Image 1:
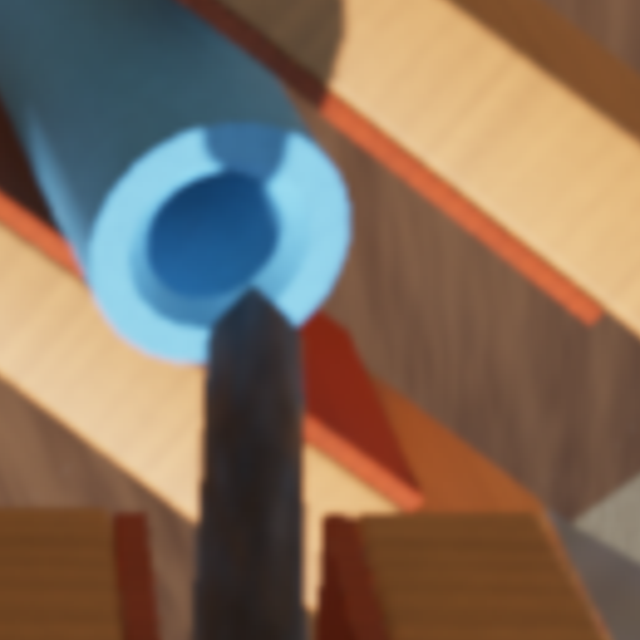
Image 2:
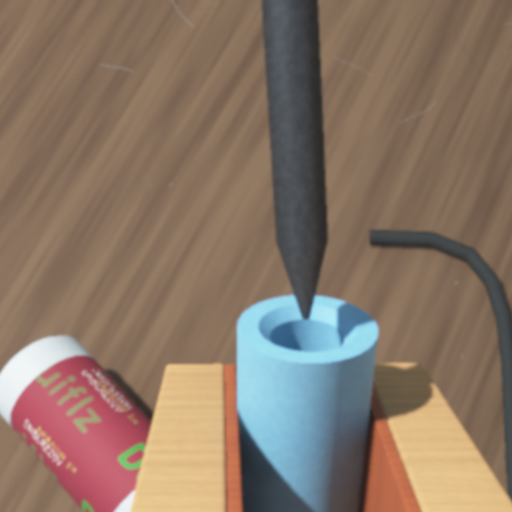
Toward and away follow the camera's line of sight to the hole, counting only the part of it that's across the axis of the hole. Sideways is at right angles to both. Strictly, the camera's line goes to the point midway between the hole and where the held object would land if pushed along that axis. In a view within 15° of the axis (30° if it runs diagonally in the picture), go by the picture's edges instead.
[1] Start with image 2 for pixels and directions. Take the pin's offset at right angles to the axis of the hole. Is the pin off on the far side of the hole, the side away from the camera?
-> No
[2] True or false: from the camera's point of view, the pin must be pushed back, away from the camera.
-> True
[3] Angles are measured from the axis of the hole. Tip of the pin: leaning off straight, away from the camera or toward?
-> Toward
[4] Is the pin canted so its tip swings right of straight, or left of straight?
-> Right
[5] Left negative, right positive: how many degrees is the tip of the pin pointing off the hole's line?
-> 6°
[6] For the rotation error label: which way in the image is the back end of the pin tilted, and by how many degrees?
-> Left, 6°
